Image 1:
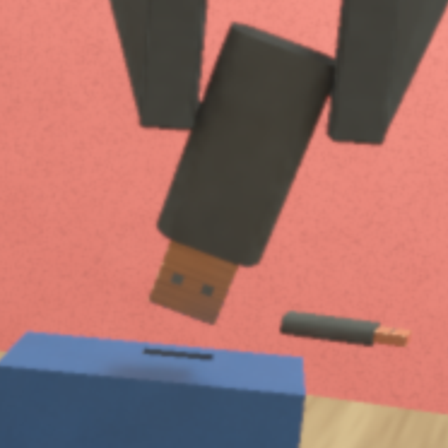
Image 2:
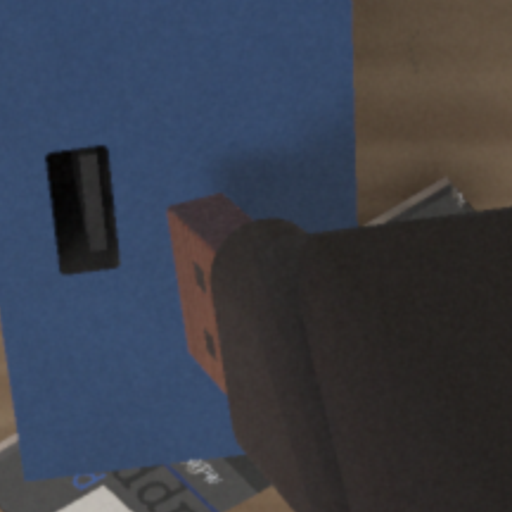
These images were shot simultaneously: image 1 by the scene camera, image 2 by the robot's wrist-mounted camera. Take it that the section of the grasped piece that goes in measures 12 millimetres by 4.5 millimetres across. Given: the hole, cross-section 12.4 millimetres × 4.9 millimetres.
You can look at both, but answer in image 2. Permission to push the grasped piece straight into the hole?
Not yet. Tilt the grasped piece's rear end 14 deg left and 15 deg away from the camera, pivoting on its tip. Shift the grasped piece 8 mm left. Then slide it straight in.
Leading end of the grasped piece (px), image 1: x=182, y=309
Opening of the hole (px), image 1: x=178, y=354
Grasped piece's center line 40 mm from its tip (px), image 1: x=270, y=83
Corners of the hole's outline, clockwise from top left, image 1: x=144, y=348, x=214, y=354, x=212, y=360, x=141, y=353
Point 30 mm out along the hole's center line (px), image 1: x=193, y=181
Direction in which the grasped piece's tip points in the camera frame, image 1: [-0.30, 0.82, 0.49]
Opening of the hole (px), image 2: x=83, y=211
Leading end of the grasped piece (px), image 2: x=205, y=272
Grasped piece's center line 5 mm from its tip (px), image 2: x=231, y=299
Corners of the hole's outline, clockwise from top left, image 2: x=44, y=153, x=107, y=144, x=121, y=268, x=60, y=276
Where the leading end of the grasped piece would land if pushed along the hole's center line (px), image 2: x=182, y=193
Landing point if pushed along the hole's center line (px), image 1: x=177, y=364

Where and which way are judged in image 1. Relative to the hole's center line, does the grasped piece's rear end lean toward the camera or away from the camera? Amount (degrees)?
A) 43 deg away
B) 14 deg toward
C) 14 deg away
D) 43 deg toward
B

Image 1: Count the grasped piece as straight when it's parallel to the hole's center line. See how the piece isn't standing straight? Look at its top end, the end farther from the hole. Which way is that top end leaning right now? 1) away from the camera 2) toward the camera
2
